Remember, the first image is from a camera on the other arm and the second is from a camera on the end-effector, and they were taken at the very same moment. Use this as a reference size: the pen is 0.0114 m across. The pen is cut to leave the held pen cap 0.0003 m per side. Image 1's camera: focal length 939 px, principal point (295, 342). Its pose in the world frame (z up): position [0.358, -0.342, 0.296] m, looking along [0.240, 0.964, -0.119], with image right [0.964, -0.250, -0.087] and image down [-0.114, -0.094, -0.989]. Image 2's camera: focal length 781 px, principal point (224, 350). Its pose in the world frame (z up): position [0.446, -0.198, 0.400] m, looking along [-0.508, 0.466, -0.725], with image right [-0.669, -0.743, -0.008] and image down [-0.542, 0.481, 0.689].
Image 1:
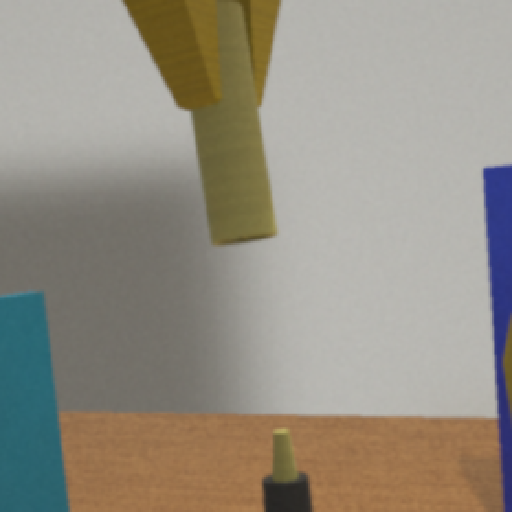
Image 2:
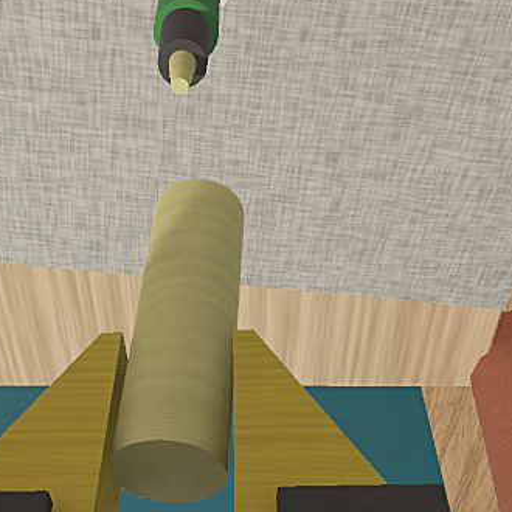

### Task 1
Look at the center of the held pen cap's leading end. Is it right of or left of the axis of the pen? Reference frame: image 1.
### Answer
left
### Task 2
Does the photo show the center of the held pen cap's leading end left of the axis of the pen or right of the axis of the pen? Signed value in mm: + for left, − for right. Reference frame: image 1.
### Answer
+4.0
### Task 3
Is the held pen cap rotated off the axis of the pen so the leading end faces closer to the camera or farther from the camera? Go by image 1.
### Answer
closer
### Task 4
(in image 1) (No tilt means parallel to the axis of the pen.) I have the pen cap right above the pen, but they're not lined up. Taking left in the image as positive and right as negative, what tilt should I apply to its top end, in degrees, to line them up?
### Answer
-4°
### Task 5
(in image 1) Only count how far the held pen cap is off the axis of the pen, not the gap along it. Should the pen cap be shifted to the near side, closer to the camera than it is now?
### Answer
No
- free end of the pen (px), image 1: (281, 431)
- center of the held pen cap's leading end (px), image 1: (244, 240)
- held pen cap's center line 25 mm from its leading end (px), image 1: (225, 121)
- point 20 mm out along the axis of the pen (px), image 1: (273, 340)
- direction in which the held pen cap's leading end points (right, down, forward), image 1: [0.16, 0.99, 0.02]
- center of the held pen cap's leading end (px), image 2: (200, 213)
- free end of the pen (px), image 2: (179, 86)
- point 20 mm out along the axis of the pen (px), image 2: (174, 136)
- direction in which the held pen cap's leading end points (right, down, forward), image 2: [0.06, -0.76, 0.65]
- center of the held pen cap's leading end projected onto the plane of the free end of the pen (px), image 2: (206, 94)
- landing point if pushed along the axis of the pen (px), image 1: (263, 436)
